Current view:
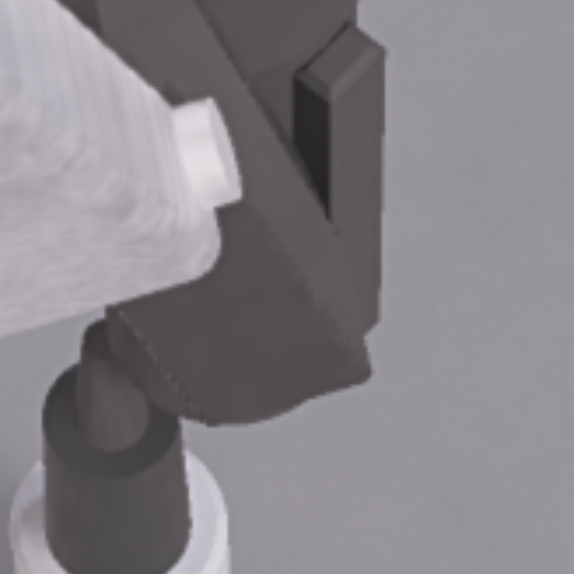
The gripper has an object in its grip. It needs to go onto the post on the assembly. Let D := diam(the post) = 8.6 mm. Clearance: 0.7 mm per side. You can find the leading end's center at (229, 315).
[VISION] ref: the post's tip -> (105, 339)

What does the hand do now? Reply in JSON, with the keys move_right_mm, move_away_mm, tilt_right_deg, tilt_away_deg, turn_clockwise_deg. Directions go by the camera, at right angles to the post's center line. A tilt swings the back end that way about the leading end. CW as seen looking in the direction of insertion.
{"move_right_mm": -6.8, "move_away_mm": -1.0, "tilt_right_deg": 0, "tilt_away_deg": 0, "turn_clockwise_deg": 0}
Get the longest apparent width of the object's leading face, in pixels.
247 px
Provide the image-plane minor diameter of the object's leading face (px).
221 px
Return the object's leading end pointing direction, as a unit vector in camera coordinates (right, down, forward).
[0.00, 0.41, 0.91]
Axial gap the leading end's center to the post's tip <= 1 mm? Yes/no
yes
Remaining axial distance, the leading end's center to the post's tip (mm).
0.1 mm
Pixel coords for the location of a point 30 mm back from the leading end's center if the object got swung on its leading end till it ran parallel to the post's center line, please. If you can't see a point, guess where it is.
(222, 53)
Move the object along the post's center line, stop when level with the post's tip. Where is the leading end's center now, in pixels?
(229, 317)
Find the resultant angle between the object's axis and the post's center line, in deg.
0.0°
